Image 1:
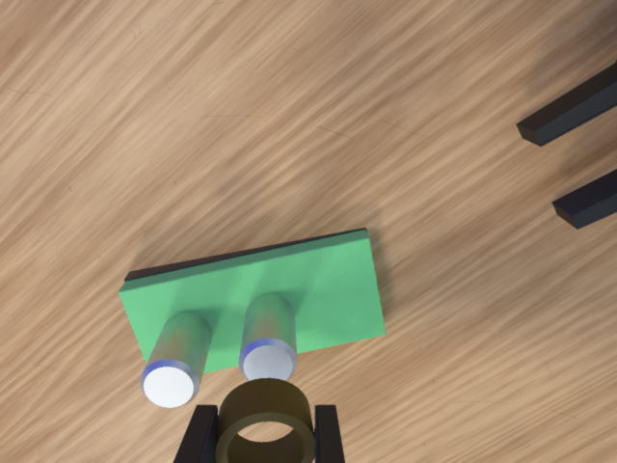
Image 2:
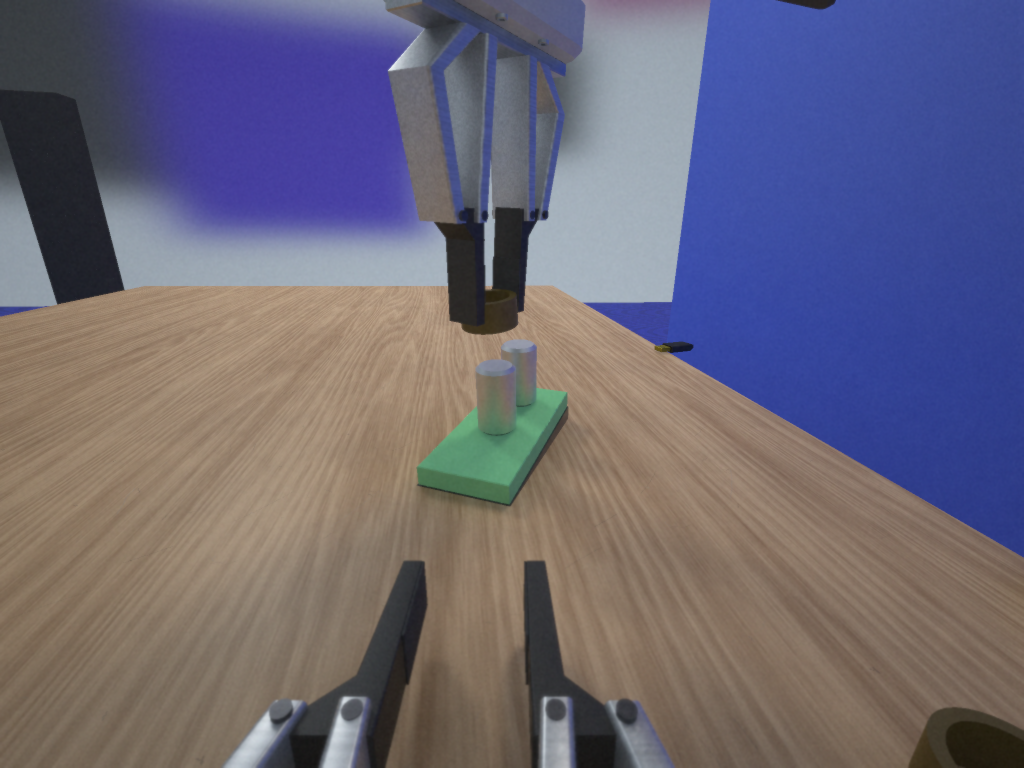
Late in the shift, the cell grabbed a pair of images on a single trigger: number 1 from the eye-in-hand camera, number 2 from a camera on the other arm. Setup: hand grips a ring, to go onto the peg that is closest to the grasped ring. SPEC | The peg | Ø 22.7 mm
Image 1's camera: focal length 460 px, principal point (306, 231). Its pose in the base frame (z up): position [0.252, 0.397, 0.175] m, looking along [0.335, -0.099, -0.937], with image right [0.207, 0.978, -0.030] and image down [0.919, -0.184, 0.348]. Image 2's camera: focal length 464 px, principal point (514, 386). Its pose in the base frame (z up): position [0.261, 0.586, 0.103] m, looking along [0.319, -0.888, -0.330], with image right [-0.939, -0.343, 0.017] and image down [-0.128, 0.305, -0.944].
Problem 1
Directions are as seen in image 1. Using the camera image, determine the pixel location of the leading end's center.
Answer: (264, 414)
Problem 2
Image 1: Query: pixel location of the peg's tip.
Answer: (268, 366)
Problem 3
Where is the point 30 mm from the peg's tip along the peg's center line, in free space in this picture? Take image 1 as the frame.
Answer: (265, 423)
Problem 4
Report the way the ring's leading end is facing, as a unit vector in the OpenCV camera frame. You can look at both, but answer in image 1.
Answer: [-0.11, -0.36, 0.93]
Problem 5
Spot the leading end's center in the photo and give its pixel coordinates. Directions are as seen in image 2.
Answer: (490, 325)
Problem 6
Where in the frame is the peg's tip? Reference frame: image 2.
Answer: (495, 365)
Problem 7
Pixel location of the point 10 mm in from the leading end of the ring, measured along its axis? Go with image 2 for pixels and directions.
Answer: (488, 307)
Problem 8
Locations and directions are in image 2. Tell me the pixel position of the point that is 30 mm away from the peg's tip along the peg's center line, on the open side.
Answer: (493, 312)
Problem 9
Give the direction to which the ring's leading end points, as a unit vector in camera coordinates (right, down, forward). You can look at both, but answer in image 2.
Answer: [0.07, 0.90, 0.43]
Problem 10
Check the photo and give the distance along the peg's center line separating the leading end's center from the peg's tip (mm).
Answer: 22
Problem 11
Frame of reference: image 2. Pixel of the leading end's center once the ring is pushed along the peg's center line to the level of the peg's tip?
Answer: (491, 363)
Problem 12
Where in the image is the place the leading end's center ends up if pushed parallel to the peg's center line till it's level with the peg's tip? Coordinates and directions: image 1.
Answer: (266, 373)
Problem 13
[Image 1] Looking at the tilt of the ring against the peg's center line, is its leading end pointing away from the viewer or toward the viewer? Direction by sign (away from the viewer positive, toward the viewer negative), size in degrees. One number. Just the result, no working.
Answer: -1
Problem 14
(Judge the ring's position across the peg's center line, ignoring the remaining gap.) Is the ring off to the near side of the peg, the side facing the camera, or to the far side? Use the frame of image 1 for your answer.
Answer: far
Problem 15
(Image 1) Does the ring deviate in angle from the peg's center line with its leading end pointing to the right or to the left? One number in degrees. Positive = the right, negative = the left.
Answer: -3
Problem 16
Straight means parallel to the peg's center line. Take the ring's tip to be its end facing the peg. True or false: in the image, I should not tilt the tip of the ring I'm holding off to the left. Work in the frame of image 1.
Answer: True
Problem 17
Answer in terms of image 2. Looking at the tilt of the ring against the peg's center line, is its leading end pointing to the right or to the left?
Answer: Right
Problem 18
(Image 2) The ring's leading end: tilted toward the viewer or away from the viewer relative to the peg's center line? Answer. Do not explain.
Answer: Away
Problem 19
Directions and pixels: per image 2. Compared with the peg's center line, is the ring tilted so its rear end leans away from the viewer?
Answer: No
